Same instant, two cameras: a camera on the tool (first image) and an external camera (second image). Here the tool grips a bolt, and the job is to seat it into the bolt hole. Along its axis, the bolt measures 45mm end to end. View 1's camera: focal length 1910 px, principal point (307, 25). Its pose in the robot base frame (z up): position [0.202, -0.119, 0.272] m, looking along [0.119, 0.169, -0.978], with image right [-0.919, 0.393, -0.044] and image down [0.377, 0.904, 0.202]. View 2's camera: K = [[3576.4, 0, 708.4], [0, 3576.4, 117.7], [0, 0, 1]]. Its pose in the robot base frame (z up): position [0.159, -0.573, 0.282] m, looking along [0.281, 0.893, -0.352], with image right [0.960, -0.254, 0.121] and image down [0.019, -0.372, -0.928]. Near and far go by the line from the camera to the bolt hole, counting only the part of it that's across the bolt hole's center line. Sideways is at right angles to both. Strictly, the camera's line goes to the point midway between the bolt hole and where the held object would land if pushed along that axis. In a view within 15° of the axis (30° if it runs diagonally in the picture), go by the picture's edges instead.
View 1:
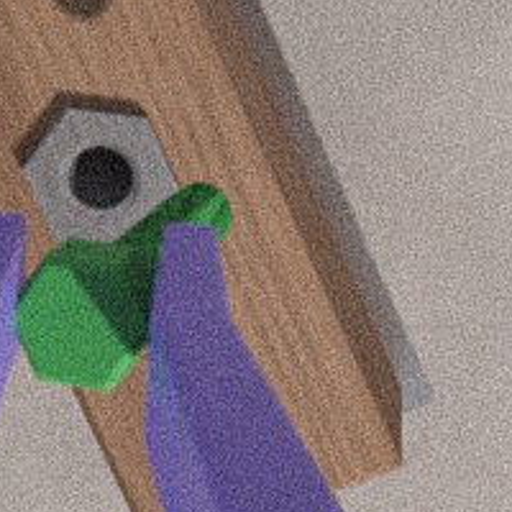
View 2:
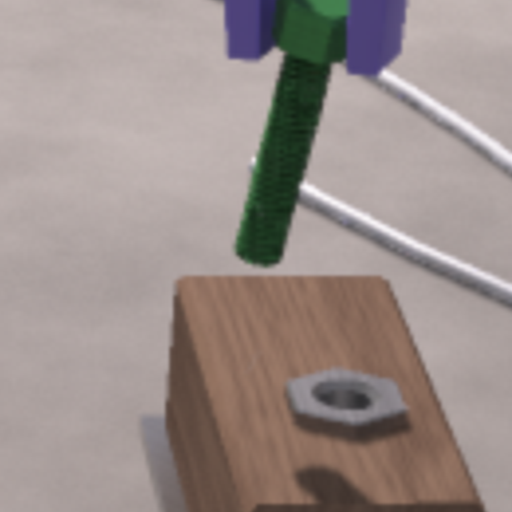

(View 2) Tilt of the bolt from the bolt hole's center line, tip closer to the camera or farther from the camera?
Farther
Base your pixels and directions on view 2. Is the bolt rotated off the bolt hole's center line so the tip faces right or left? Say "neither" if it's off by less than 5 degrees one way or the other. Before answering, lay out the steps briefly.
Tip at (257, 254)
30 mm back along its center line: (301, 87)
If it were straight, that would be at (272, 75)
The difference has a component of 29.9 px right
At about 6.6 px/mm, that's 29.9 / 6.6 = 4.5 mm
Its back end leans asin(4.5 / 30) = 9° that way, so its tip points left
=> Left
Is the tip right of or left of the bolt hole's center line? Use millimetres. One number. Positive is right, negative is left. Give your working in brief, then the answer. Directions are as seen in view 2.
Tip at (257, 254), bolt hole at (346, 394)
Gap along the axis ≈ 22.5 mm
Pushed straight in, it lands at (246, 384)
Its miss has a component of 100.4 px left
Scale that way ≈ 6.36 px/mm
Offset = 100.4 / 6.36 = 15.8 mm
=> -15.8
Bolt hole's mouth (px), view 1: (99, 180)
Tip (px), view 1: (201, 213)
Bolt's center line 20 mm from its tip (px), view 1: (152, 257)
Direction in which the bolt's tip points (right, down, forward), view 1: [0.21, -0.14, 0.97]
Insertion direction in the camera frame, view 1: [0.04, -0.20, 0.98]
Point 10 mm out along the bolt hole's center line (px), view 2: (352, 337)
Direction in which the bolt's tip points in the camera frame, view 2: [-0.28, 0.87, 0.42]
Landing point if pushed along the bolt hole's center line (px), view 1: (218, 161)
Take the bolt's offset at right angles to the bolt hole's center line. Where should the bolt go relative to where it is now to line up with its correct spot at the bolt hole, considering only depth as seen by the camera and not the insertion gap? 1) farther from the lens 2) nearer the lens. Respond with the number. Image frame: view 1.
1
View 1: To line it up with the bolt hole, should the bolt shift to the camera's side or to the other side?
the other side
